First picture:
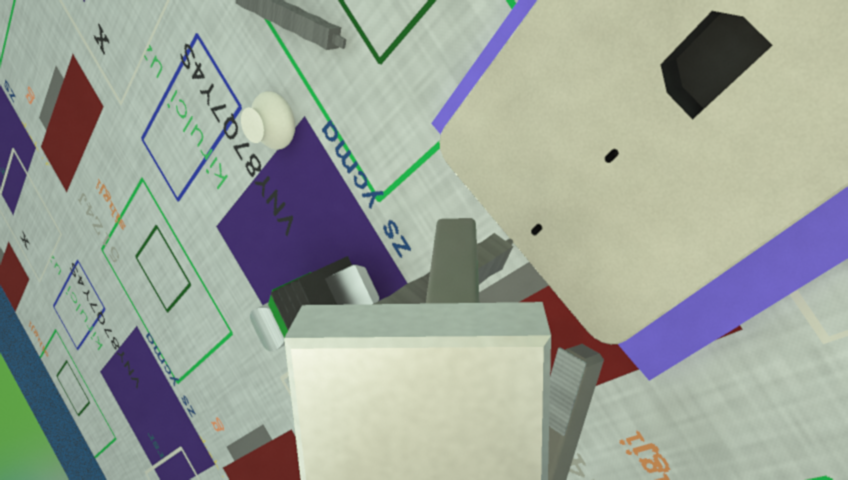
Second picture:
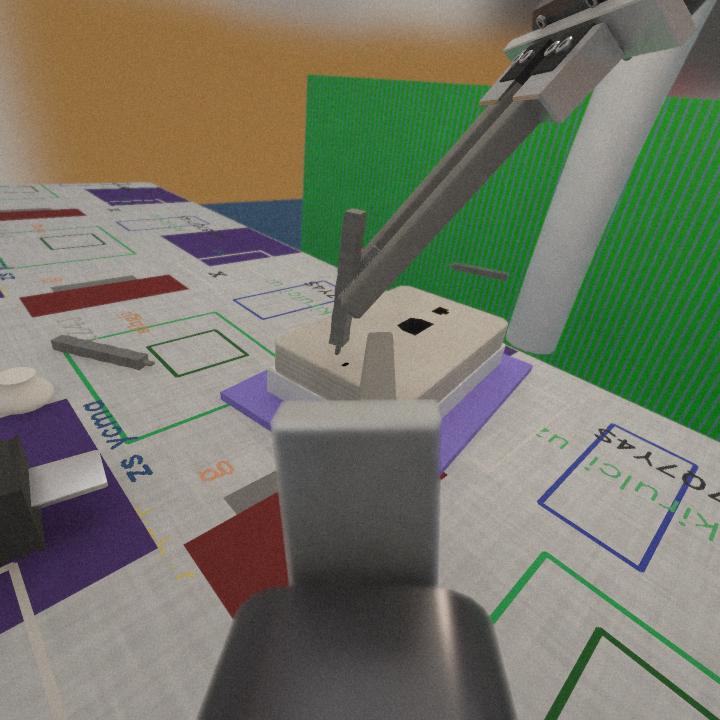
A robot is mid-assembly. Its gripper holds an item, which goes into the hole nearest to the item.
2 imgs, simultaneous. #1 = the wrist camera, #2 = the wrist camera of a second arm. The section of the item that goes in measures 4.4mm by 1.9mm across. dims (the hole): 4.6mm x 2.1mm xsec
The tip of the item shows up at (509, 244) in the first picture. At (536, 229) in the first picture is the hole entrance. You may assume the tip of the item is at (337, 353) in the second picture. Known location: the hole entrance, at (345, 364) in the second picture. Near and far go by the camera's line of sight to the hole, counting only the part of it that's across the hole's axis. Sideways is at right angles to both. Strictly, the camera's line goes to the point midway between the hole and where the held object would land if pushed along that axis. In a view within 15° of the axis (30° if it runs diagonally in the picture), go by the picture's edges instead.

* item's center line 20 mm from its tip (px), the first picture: (471, 268)
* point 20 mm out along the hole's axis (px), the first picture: (499, 251)
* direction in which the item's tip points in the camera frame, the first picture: [0.60, -0.32, 0.73]
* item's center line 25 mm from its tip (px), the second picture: (343, 304)
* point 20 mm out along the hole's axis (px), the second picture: (349, 328)
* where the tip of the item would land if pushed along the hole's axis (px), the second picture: (336, 367)
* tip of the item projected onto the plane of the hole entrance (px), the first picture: (523, 236)
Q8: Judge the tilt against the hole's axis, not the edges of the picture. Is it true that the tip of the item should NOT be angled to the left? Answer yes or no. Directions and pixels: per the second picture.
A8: yes
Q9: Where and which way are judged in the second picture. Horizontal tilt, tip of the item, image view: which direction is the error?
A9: Left
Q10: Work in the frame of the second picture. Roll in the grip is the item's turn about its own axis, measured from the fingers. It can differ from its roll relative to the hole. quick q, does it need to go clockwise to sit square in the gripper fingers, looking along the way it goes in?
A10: no
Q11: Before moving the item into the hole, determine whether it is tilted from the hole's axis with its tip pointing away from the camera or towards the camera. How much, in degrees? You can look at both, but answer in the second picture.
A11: 0 deg
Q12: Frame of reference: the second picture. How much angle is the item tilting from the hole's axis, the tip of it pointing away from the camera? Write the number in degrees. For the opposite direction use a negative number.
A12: 0
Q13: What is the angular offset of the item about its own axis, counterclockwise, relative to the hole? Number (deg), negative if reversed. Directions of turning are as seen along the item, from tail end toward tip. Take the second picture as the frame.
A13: 17
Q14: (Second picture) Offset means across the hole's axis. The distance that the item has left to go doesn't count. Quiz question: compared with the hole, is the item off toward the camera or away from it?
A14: Toward it
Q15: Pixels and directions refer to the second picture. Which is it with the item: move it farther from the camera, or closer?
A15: Move it farther from the camera, 3.4 mm.
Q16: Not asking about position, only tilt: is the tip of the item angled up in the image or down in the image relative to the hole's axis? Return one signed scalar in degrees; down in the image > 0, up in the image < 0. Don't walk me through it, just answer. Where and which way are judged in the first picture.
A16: -1
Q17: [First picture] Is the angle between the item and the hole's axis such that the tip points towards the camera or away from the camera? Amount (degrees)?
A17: 1 deg away
